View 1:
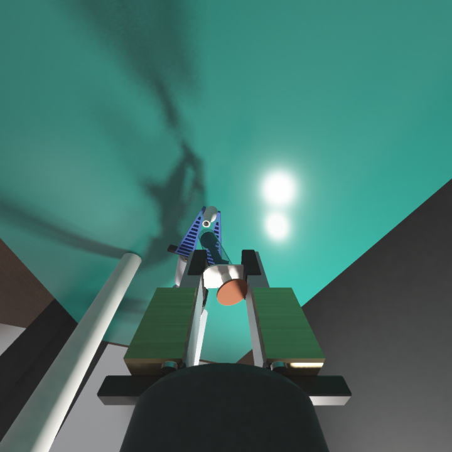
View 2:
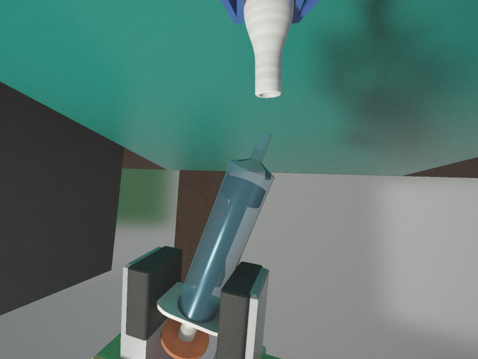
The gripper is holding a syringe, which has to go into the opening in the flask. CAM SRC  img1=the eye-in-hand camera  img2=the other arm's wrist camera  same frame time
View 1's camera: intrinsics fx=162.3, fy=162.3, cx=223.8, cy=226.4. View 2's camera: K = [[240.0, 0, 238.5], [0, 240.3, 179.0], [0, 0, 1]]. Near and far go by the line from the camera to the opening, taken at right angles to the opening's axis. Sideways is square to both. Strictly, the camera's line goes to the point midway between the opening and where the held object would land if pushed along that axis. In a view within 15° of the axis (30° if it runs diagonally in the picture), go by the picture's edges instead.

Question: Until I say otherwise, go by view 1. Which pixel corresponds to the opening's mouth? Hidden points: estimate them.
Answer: [206, 223]

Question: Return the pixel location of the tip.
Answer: [204, 230]

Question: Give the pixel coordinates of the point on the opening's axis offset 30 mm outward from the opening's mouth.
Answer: [200, 235]

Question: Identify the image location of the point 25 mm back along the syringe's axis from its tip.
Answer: [209, 241]

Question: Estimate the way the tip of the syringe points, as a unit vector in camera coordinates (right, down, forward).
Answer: [-0.30, -0.41, 0.86]

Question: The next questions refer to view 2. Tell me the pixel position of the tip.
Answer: [266, 133]

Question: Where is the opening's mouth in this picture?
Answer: [268, 95]

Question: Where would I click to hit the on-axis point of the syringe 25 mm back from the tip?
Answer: [241, 197]

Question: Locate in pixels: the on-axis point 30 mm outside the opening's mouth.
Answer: [267, 179]

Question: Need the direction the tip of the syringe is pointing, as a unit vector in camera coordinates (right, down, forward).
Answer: [0.36, -0.91, -0.19]

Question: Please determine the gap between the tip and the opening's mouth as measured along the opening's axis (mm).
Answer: 13.3

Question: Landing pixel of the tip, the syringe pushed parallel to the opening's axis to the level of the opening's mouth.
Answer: [266, 93]

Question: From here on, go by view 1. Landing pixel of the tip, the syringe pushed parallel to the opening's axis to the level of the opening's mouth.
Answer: [206, 225]

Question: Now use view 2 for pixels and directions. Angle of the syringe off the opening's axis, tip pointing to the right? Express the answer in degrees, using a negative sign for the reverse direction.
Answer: +22

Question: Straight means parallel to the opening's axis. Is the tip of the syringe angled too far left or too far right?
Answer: Too far right

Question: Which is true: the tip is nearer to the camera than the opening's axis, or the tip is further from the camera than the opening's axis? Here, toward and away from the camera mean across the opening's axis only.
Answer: nearer

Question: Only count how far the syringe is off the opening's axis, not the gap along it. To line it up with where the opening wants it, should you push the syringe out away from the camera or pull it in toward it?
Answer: Push out

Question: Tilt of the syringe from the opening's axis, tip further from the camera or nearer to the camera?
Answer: nearer

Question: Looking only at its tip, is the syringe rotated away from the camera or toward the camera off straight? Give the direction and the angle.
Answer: Toward the camera, 2°

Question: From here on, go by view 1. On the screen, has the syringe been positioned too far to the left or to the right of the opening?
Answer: It has been positioned too far to the right.

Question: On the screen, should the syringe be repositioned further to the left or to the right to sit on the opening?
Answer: It should be repositioned further to the left.
